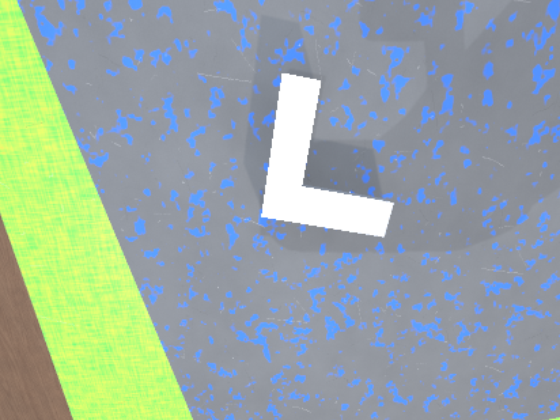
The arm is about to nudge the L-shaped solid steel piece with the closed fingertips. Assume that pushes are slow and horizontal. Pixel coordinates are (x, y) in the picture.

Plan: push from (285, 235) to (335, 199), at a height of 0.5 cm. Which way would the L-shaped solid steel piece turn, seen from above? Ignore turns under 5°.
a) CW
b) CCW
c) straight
b
